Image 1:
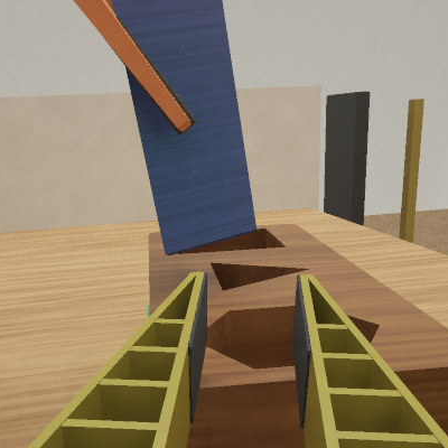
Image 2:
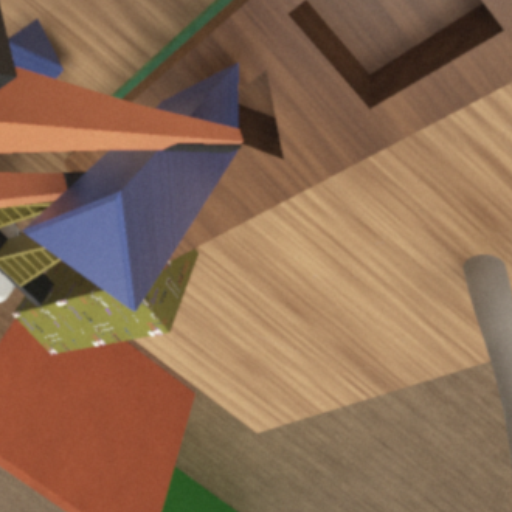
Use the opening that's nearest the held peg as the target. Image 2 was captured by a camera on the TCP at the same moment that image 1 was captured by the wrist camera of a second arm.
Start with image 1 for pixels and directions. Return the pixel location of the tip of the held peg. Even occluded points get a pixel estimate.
(200, 240)

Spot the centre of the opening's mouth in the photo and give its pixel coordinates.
(247, 273)

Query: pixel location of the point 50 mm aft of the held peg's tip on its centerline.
(176, 109)

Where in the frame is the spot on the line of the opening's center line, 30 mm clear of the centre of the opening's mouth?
(246, 199)

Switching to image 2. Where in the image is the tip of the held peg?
(213, 104)

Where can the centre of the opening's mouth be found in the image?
(246, 119)

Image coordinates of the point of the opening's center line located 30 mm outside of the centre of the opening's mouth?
(233, 155)

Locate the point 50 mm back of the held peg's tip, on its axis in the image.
(167, 157)

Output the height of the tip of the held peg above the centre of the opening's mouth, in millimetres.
15 mm

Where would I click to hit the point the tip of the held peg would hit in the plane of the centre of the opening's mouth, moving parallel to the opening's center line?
(220, 89)

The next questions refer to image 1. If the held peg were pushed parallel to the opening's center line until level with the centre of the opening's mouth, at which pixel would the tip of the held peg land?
(202, 275)

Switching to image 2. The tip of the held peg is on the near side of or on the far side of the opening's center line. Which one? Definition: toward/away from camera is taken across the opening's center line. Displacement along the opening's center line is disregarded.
near side

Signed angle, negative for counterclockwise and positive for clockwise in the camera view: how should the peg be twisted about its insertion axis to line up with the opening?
-10°

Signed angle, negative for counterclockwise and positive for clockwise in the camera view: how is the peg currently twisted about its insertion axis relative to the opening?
10°

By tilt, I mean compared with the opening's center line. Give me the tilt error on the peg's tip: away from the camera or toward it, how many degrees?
Away from the camera, 4°

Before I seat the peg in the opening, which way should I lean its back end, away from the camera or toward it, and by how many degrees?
Away from the camera, by 4 degrees.

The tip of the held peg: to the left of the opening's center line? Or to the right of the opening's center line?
left

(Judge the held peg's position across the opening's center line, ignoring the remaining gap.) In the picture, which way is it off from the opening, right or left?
left
